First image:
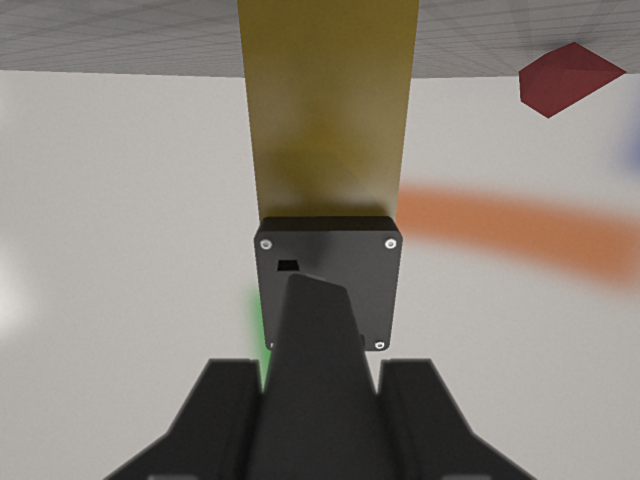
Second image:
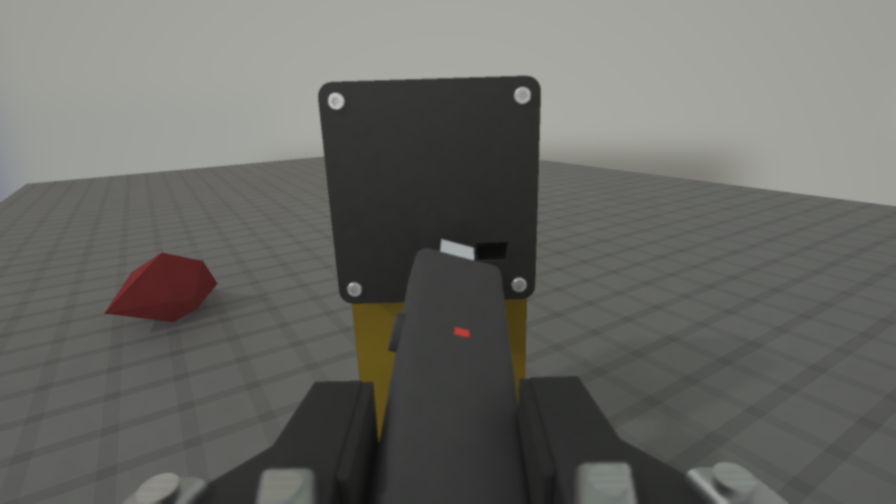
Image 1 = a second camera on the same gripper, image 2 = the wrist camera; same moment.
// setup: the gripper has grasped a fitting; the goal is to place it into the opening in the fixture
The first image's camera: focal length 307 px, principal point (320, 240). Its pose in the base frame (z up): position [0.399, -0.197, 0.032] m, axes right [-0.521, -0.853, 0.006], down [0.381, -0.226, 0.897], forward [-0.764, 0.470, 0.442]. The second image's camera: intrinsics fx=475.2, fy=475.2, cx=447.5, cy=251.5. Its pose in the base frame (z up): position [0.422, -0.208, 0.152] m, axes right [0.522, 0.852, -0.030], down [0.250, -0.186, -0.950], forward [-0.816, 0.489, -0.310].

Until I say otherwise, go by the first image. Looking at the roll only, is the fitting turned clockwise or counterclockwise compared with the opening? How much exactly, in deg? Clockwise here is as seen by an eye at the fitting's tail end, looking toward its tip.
clockwise, 18°
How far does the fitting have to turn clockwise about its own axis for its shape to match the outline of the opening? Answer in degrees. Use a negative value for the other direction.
-18
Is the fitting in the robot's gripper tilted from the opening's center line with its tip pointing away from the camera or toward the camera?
away
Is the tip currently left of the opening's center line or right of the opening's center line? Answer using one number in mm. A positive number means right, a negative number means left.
12.2
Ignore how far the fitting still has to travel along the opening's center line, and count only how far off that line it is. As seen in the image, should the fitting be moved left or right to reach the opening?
Left
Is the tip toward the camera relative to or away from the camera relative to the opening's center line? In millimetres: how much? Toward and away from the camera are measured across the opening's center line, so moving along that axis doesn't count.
away, 1.7 mm
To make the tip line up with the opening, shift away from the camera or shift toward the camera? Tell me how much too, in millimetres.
toward, 1.7 mm
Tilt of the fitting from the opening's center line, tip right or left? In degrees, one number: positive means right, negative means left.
-1
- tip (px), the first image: (314, 281)
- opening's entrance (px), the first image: (287, 265)
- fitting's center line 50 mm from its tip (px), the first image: (316, 350)
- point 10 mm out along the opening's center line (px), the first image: (285, 277)
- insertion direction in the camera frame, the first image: [0.00, -0.44, 0.90]
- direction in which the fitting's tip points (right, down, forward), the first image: [-0.03, -0.26, 0.97]
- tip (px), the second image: (455, 250)
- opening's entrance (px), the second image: (491, 251)
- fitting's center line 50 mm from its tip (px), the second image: (451, 366)
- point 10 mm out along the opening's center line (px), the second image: (494, 261)
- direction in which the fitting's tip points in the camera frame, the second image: [0.03, -0.49, 0.87]
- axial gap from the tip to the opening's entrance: 7.7 mm
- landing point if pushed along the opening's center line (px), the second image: (454, 243)
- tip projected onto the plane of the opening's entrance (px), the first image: (314, 271)
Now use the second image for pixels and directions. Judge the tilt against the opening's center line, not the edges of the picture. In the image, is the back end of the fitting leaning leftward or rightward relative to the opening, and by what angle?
Leftward, 4°
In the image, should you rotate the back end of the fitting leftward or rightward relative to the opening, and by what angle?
Rightward, 4°
